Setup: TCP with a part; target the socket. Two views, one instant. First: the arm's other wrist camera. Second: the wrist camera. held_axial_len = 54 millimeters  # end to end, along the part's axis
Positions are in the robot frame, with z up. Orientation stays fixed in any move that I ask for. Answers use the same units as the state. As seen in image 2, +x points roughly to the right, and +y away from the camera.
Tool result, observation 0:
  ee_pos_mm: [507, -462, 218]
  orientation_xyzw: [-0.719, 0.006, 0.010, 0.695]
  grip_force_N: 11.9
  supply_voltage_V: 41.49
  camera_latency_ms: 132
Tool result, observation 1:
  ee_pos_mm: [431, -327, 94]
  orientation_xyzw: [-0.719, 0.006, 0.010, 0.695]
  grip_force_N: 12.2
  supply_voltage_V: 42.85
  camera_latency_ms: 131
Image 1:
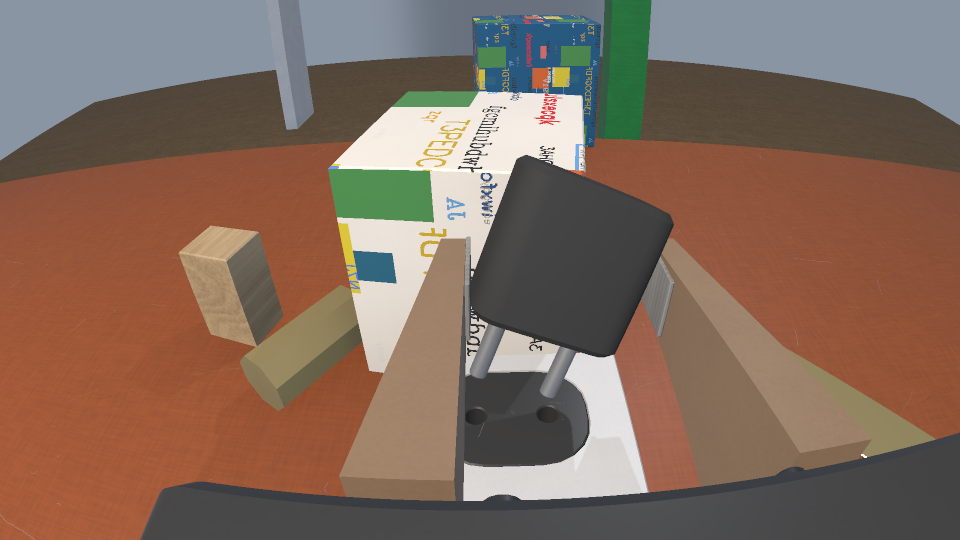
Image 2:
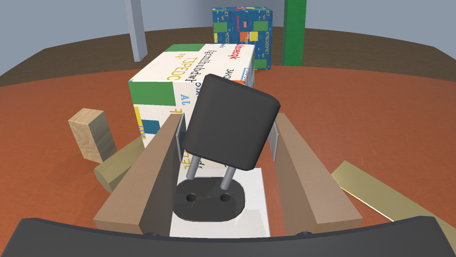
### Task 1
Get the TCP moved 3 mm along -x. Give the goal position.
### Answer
[428, -327, 94]
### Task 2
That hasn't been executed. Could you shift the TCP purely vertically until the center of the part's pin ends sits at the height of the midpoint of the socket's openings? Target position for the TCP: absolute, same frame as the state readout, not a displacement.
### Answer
[431, -327, 84]
